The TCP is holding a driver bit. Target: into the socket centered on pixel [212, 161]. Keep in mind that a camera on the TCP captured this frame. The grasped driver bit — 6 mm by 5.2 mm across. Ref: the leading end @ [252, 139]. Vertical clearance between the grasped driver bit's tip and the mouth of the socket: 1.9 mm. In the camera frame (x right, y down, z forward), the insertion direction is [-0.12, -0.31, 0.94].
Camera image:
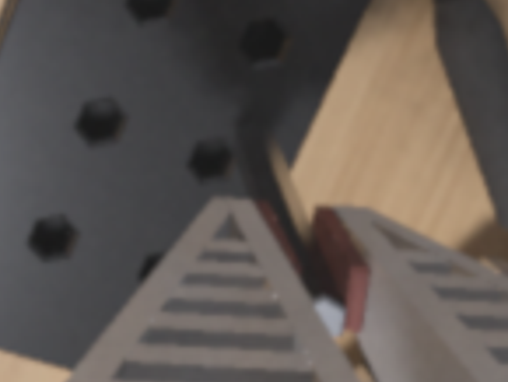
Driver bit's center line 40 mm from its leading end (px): [306, 285]
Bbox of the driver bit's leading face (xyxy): [232, 120, 271, 157]
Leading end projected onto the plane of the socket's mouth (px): [248, 135]
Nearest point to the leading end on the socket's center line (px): [216, 165]
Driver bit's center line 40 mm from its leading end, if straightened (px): [354, 259]
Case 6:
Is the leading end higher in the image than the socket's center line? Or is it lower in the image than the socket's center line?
Higher
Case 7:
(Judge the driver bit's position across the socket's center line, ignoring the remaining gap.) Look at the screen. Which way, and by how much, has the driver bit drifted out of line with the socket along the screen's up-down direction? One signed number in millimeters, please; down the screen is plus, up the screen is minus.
-3.7 mm
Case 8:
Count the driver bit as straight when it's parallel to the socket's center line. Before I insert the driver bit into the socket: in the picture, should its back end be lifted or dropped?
Lifted
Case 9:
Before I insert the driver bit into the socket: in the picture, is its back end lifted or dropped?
Dropped
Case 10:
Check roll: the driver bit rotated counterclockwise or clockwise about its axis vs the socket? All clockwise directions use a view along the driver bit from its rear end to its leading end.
Counterclockwise
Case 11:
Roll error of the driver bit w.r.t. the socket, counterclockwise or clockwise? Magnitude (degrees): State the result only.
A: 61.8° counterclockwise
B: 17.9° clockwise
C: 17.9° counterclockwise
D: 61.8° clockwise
C
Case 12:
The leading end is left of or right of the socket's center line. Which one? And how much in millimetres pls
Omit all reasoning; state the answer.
Right, 5.0 mm
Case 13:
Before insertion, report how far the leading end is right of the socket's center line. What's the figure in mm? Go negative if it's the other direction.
5.0
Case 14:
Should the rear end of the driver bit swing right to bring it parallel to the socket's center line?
Yes
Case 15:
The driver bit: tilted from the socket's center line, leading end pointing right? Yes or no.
Yes
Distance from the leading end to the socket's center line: 6.2 mm
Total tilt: 8.4°
